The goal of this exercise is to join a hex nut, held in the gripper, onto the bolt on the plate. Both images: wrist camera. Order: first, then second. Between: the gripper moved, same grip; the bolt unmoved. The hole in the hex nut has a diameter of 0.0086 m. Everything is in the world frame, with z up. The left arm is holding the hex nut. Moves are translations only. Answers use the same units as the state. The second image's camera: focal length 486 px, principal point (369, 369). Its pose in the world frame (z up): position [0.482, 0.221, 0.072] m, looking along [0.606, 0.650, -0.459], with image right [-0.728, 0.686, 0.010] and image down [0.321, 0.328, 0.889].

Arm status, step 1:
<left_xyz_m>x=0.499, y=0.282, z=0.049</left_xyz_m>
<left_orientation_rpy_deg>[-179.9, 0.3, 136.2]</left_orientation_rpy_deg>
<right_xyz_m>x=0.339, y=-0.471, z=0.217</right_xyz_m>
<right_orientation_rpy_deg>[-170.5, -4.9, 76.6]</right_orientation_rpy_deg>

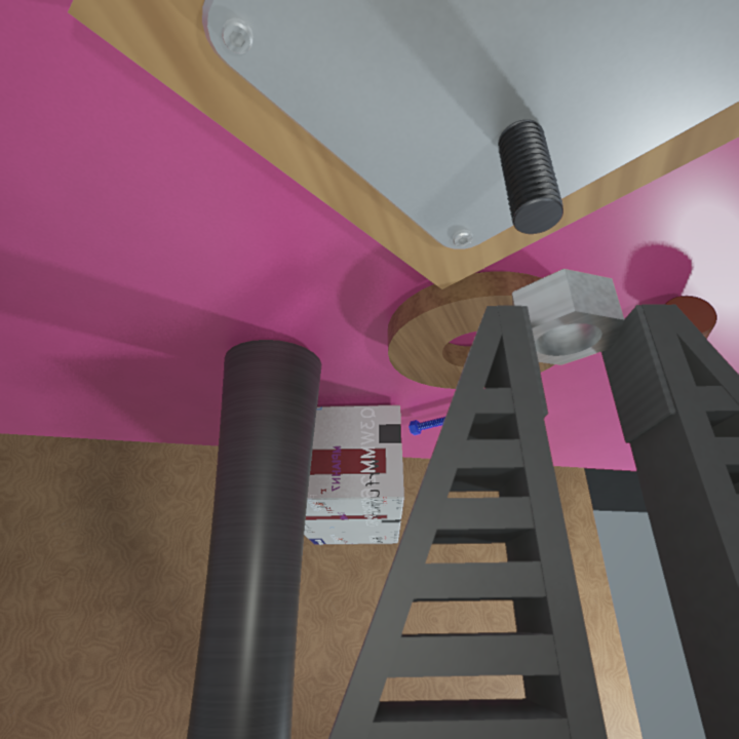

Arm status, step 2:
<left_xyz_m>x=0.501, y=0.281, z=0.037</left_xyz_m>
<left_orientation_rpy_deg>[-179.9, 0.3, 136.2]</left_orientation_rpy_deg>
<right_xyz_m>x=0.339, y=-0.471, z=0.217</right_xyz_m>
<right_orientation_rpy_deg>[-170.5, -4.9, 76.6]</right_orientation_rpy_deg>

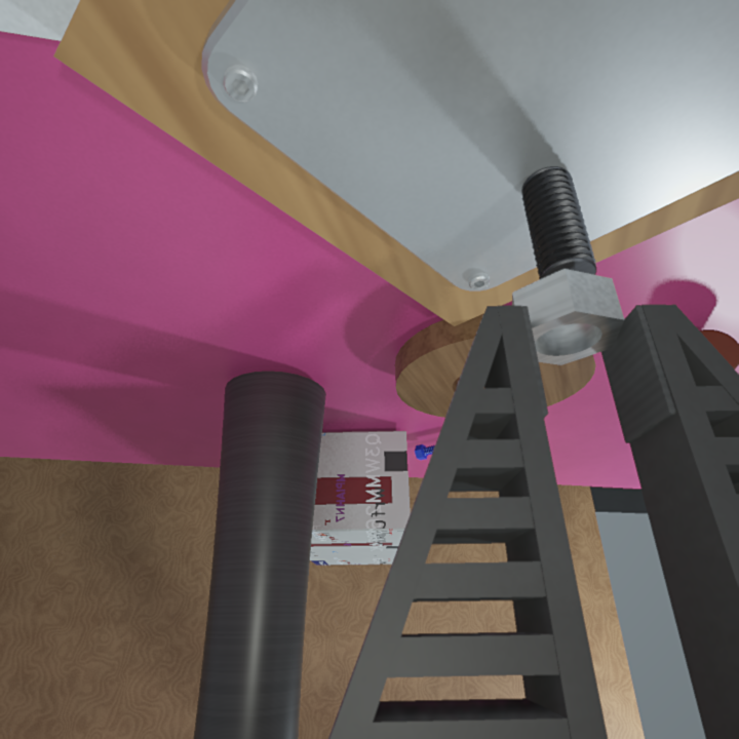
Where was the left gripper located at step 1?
x=0.499, y=0.282, z=0.049
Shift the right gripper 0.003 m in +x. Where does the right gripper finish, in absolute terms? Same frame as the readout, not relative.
x=0.342, y=-0.471, z=0.217
